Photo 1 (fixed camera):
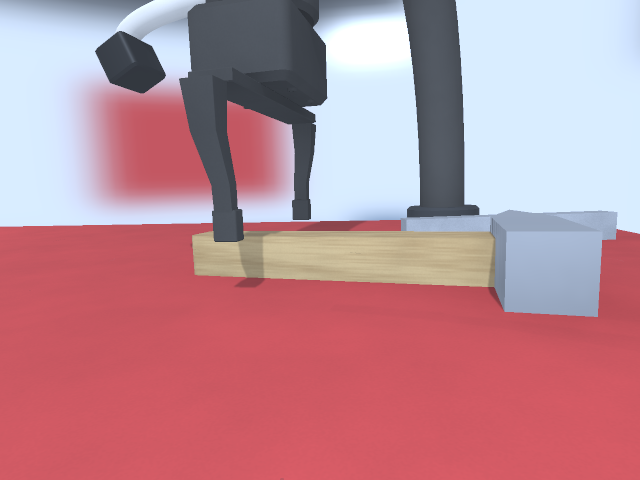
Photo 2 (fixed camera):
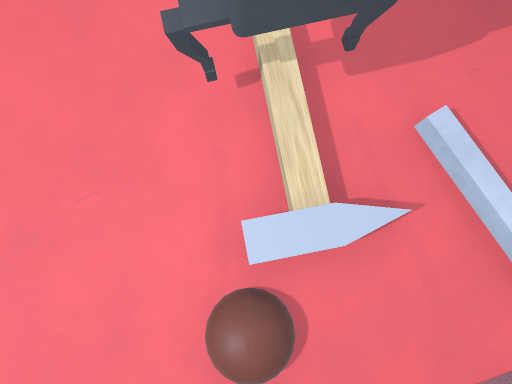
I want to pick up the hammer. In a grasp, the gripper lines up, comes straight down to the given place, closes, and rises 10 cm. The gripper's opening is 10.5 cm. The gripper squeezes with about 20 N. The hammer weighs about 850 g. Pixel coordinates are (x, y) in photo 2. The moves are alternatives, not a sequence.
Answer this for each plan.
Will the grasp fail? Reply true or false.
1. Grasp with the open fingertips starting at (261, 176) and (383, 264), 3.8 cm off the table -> true
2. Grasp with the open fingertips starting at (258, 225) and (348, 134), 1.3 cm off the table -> true
